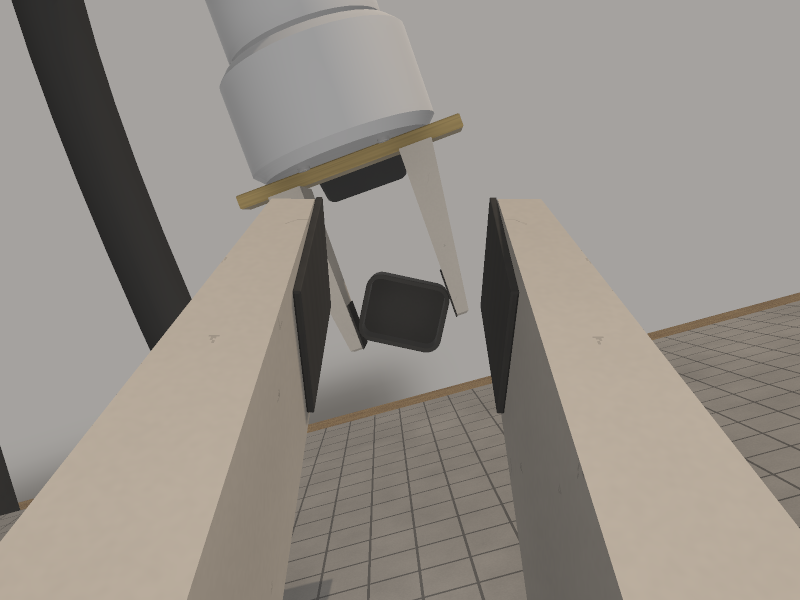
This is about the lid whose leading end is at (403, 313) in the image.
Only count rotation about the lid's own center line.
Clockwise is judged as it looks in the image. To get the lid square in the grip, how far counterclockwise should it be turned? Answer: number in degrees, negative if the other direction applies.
32
